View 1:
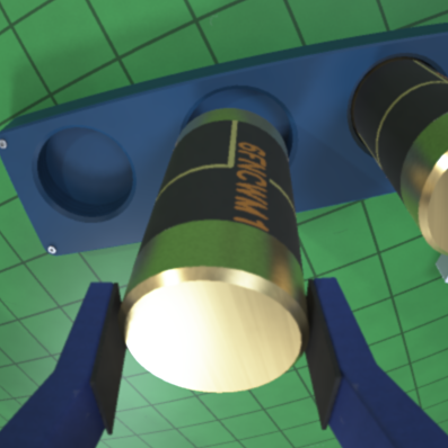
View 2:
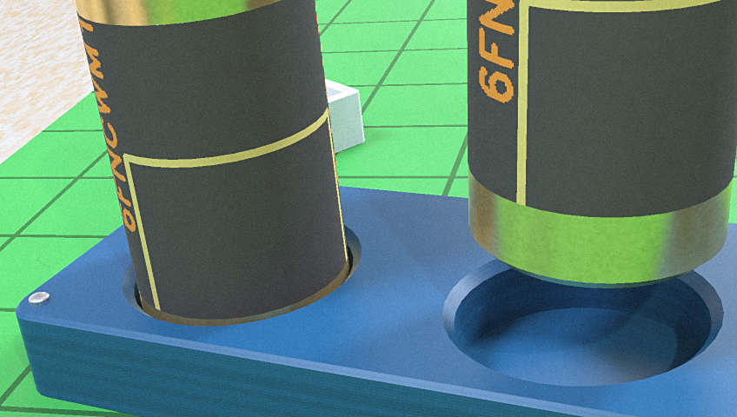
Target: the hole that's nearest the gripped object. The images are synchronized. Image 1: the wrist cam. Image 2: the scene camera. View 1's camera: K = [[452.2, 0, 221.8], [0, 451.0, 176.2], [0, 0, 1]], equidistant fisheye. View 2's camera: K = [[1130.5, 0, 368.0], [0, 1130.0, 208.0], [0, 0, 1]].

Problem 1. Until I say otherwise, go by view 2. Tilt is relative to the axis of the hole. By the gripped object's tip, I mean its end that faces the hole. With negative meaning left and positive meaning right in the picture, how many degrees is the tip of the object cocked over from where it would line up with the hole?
-3.5°
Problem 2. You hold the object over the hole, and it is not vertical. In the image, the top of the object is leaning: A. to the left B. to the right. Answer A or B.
B
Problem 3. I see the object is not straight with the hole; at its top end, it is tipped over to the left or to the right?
It is tipped to the right.
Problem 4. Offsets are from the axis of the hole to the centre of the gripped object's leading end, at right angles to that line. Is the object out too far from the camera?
No
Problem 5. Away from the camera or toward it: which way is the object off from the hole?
toward
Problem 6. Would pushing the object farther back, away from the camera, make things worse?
No
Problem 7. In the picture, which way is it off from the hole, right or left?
right
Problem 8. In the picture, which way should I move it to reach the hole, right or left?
left
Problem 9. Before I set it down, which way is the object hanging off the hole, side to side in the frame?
Right
